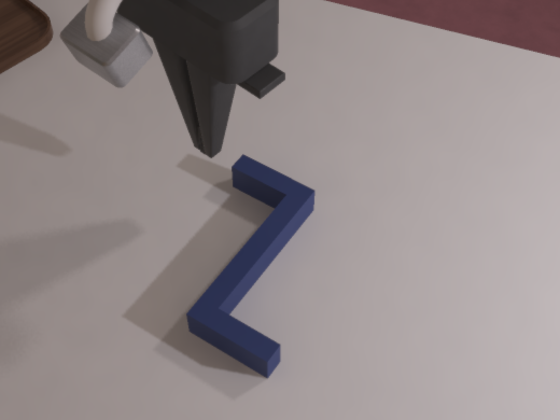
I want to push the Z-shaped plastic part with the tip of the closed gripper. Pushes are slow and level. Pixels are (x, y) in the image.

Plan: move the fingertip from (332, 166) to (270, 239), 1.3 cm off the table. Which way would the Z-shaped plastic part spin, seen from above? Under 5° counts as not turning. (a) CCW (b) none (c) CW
b
